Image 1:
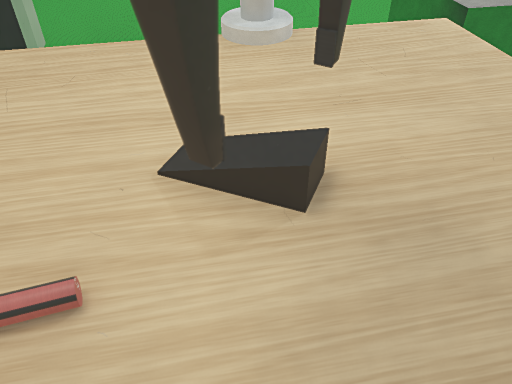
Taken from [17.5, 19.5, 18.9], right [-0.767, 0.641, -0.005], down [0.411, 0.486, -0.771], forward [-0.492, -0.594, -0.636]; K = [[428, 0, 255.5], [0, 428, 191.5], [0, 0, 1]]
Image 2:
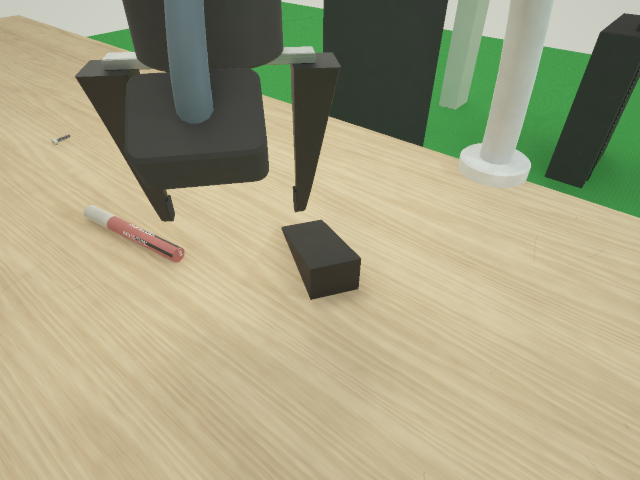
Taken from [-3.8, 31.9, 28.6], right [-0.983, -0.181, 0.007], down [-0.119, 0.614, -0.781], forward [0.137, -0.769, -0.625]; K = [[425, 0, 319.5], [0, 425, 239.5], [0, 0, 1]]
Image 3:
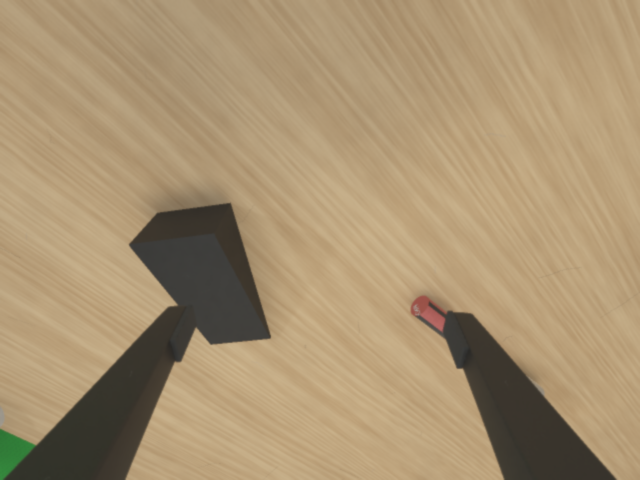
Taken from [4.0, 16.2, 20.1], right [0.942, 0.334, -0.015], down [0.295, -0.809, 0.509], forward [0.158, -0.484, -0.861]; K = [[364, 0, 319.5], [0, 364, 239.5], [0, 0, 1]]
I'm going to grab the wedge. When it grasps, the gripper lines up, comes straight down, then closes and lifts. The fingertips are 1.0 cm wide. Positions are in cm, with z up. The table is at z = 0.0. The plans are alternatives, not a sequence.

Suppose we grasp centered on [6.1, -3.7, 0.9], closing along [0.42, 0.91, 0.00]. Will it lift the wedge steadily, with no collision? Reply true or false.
false

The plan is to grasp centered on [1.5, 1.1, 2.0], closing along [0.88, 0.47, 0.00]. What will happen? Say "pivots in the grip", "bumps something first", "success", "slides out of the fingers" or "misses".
success

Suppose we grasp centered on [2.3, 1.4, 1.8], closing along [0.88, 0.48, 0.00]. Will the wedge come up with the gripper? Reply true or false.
true

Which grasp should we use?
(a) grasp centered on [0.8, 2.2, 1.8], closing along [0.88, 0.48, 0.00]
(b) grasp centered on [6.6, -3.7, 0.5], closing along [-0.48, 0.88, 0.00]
(a)

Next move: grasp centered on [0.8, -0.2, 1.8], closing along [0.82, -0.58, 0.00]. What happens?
It slips out of the fingers as they lift.
